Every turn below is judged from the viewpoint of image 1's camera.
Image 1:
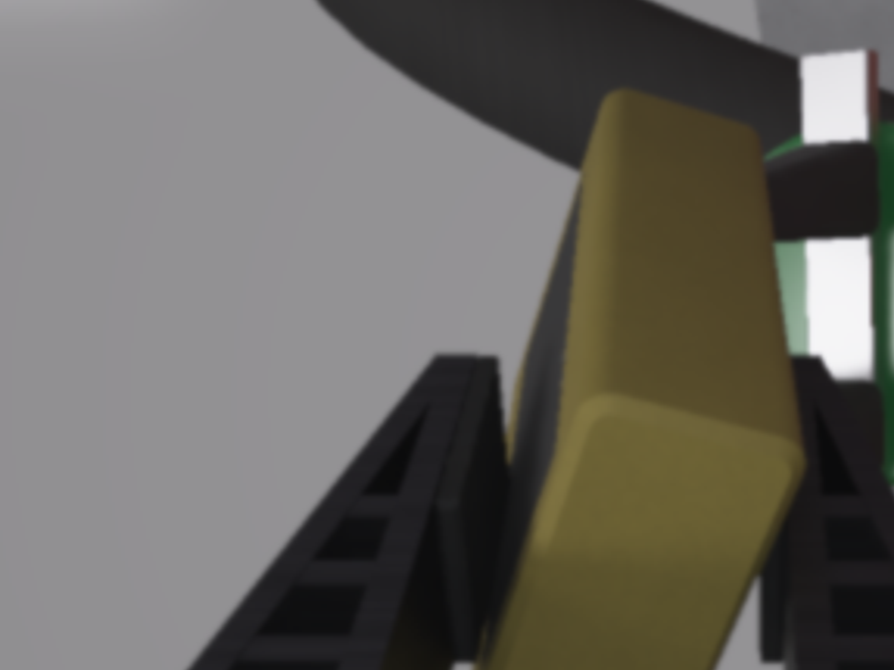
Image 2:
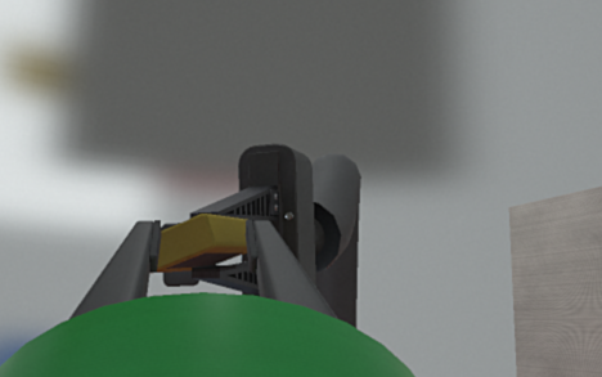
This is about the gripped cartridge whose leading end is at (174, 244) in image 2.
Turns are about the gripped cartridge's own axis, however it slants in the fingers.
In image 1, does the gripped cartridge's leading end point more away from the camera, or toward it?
Away

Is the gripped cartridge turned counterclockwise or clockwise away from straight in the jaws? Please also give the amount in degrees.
Clockwise, 19 degrees
